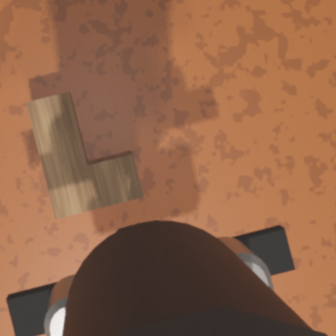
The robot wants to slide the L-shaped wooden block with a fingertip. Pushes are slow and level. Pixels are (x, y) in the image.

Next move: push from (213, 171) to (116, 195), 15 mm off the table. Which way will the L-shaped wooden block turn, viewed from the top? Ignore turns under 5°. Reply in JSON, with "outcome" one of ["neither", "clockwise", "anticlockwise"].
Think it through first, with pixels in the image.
In the image, it goes mostly left.
The center of mass is at (77, 160).
The push's line passes below the center of mass.
Pushing left, below the center of mass, turns it clockwise.
Answer: {"outcome": "clockwise"}
